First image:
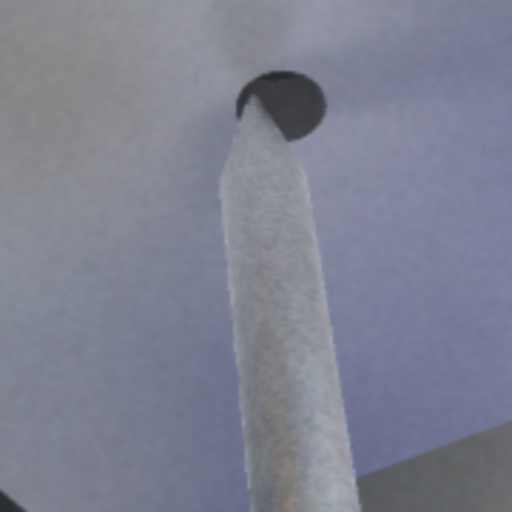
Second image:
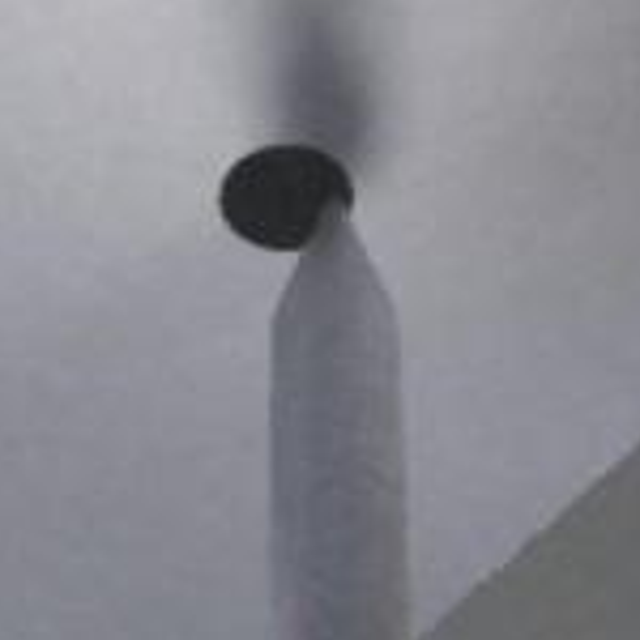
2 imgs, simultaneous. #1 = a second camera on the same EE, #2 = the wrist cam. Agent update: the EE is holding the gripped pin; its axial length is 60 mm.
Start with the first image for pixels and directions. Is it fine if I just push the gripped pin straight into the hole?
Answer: No. Move the gripped pin 1.7 mm to the right and 1.1 mm further from the camera. Then slide it straight in.
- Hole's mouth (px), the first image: [280, 107]
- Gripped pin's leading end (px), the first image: [253, 100]
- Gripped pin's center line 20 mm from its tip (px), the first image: [283, 338]
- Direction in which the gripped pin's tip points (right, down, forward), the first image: [-0.05, -0.50, 0.86]
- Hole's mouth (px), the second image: [286, 198]
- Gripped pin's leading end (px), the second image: [333, 205]
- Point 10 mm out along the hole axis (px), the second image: [294, 357]
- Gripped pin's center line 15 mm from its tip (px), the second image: [337, 454]
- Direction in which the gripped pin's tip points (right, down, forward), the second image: [0.06, -0.47, 0.88]
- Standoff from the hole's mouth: 0.4 mm
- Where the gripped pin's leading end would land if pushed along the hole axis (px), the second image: [333, 199]
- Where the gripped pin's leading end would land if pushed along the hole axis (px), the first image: [252, 96]

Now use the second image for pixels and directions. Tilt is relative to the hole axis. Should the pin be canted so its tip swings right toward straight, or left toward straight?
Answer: Left
